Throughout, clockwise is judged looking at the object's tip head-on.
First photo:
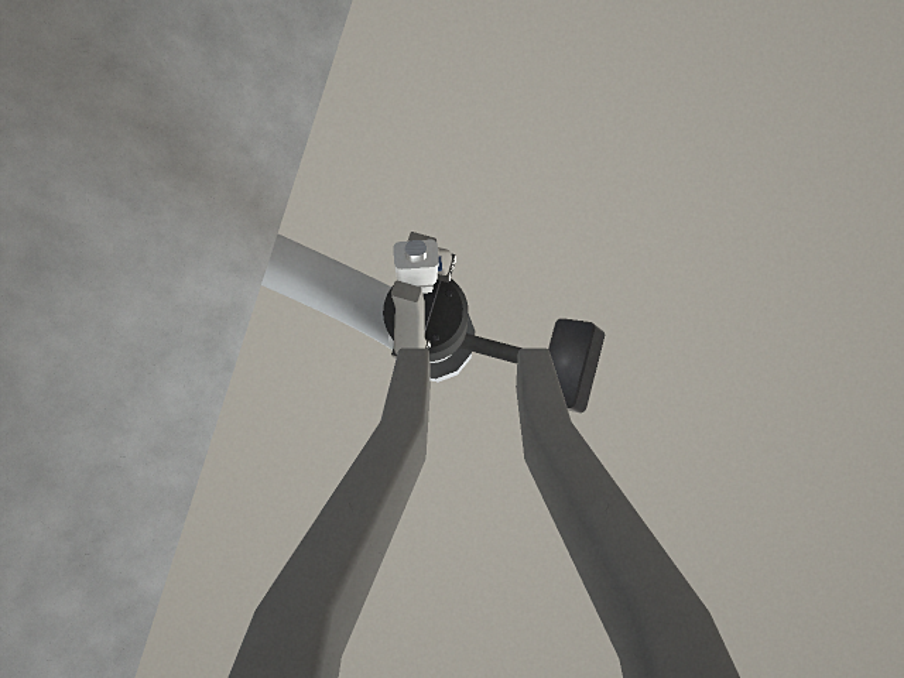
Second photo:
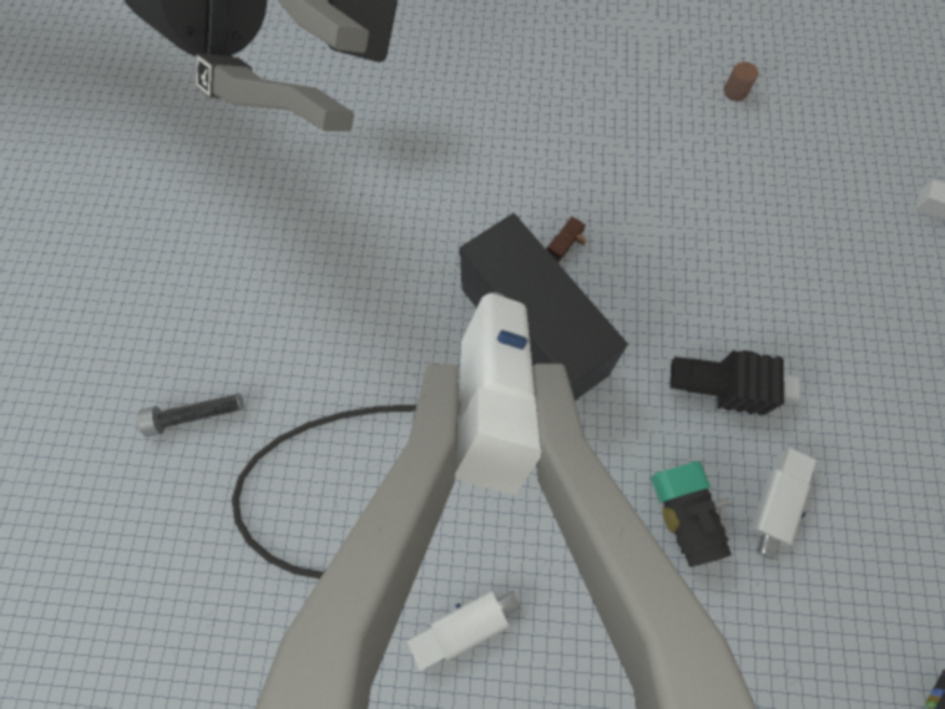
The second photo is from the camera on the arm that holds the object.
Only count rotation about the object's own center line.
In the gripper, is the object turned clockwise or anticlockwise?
anticlockwise

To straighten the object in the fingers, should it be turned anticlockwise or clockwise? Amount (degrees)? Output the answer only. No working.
clockwise, 22 degrees
